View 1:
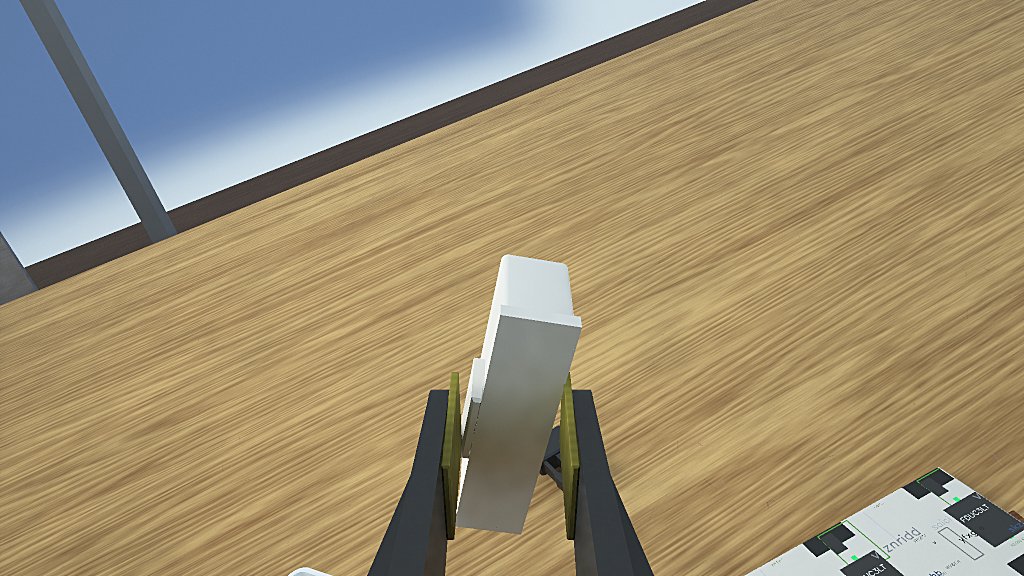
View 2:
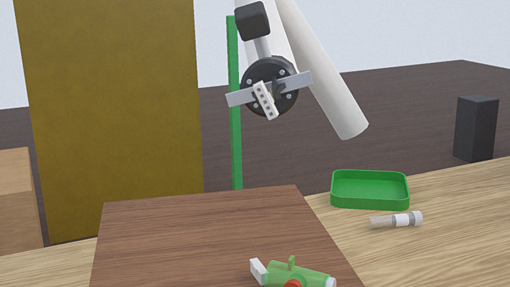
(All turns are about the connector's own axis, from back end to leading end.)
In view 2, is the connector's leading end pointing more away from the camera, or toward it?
toward
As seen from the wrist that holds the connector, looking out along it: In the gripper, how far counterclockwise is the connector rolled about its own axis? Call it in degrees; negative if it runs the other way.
-10.6
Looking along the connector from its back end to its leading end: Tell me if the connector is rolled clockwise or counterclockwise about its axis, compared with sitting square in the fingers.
clockwise
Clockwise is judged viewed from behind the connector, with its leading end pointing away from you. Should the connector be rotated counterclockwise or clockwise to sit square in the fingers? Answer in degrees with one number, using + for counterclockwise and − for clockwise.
10.6
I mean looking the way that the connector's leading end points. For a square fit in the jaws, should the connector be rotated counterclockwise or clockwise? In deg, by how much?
counterclockwise, 10.6 deg
